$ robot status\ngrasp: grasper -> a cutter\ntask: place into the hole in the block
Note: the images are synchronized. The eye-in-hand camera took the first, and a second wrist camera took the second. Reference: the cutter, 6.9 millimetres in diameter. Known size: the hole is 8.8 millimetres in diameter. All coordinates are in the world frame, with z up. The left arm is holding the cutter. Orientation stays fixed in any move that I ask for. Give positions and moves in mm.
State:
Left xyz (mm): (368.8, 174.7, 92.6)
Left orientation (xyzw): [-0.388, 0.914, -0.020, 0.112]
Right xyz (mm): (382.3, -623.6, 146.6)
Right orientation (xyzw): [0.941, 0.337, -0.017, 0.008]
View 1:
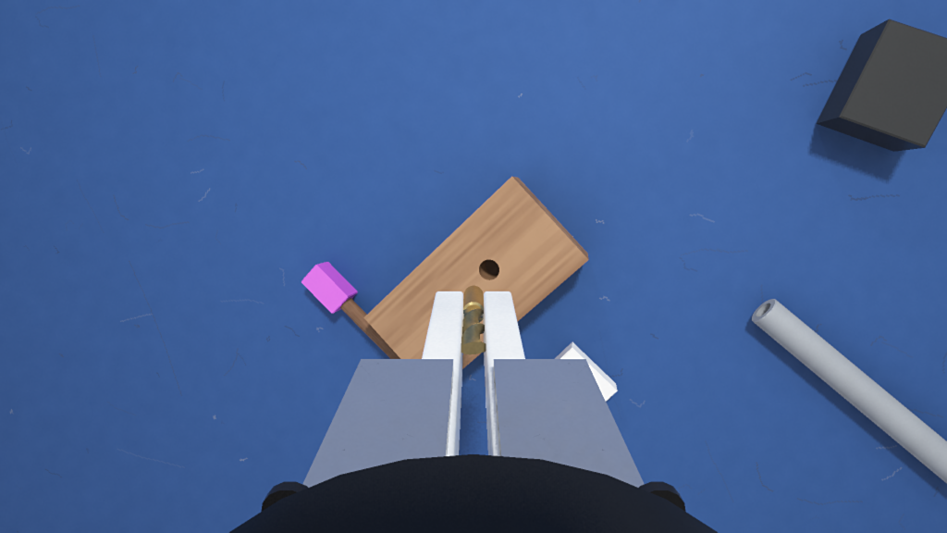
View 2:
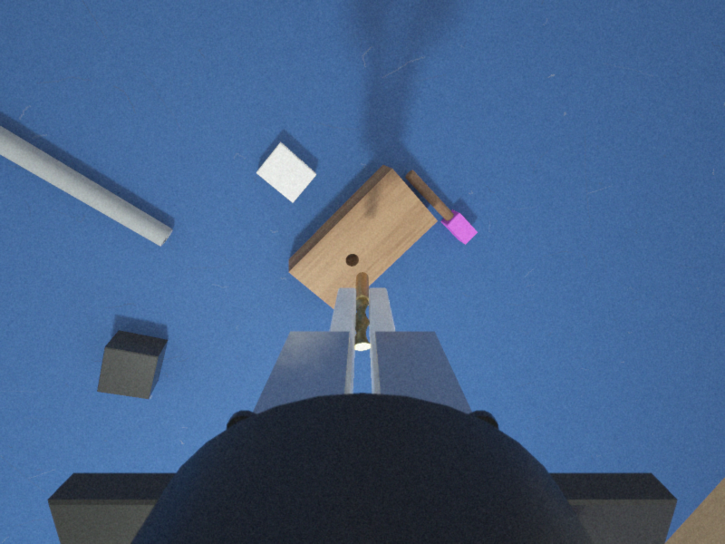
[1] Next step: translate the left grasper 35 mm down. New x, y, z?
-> (368.8, 174.7, 57.6)
